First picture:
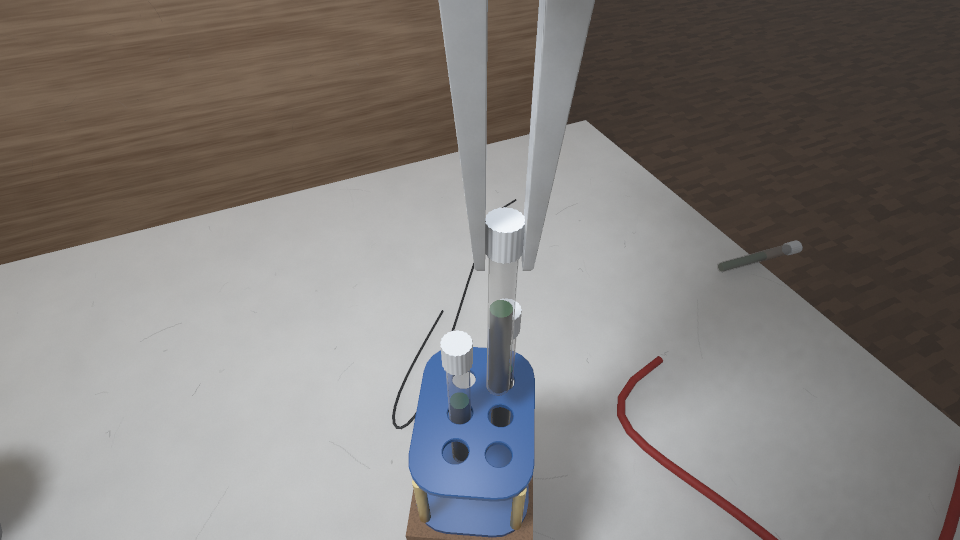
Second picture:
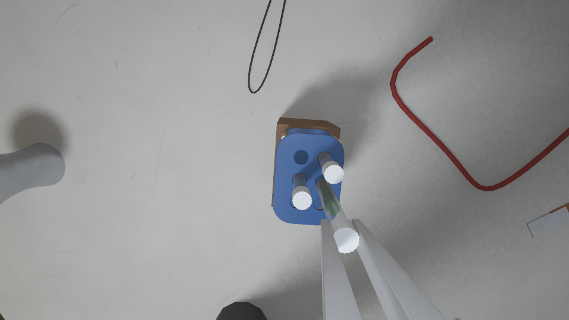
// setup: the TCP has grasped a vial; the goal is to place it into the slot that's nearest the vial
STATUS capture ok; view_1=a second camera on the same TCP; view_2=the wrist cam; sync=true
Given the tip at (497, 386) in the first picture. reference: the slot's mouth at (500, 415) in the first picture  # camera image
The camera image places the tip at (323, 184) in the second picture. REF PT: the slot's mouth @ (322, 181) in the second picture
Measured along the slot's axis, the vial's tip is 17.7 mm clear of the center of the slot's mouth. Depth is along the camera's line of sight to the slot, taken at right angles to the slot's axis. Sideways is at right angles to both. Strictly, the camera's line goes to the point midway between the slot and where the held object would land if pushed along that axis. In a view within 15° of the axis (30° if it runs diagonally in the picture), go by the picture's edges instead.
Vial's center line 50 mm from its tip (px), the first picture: (501, 305)
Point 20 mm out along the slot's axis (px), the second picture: (325, 189)
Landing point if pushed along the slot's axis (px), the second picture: (320, 178)

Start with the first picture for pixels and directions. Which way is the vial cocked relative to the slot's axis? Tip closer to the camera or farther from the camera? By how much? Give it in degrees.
0 deg

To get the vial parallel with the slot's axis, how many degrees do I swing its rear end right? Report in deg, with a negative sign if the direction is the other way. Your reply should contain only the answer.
0
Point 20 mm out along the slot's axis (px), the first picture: (502, 389)
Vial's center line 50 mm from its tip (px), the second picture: (333, 209)
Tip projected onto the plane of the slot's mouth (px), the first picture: (496, 409)

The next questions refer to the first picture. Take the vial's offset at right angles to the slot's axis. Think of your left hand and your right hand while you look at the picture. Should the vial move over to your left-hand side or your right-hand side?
It should move over to the right-hand side.

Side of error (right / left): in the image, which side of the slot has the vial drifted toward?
Left

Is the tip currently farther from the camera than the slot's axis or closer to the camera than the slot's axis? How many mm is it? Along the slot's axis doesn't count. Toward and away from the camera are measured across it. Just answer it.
Farther, 3 mm
